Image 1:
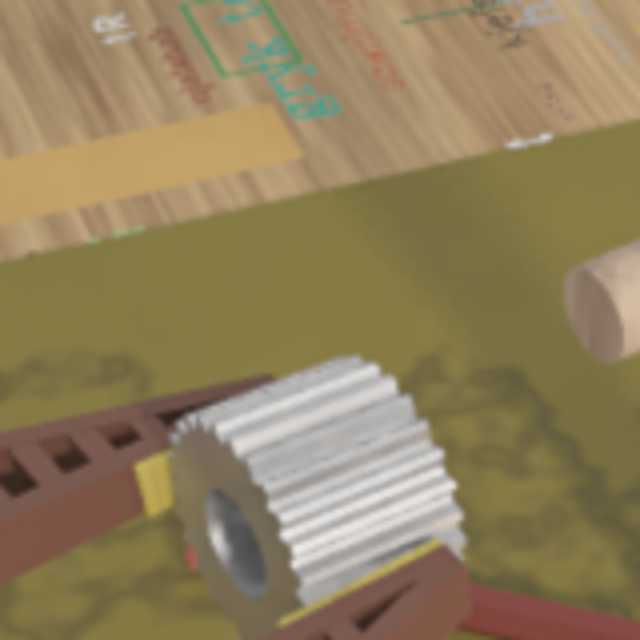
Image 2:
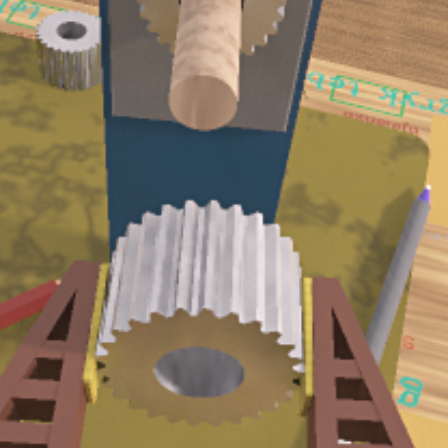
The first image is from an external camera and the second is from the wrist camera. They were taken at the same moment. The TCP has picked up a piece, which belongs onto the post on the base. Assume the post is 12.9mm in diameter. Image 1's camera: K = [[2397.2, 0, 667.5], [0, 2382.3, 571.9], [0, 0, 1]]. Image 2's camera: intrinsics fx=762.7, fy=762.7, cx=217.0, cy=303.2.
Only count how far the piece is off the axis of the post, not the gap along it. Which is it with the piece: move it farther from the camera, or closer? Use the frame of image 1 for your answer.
Move it closer to the camera, 4 mm.
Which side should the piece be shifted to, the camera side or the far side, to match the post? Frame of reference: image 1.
The camera side, 4 mm.
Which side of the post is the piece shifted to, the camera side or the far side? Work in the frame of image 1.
The far side, 4 mm.
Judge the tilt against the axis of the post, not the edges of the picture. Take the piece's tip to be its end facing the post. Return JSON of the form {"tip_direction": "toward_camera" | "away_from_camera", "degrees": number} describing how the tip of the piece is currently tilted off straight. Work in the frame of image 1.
{"tip_direction": "away_from_camera", "degrees": 2}
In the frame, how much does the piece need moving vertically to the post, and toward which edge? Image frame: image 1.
8 mm, toward the top edge
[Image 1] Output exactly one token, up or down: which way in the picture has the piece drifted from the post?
down
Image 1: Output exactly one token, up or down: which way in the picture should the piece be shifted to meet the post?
up
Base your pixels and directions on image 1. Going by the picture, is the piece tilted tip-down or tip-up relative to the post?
tip-down
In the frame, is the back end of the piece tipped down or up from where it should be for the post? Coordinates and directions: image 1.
up
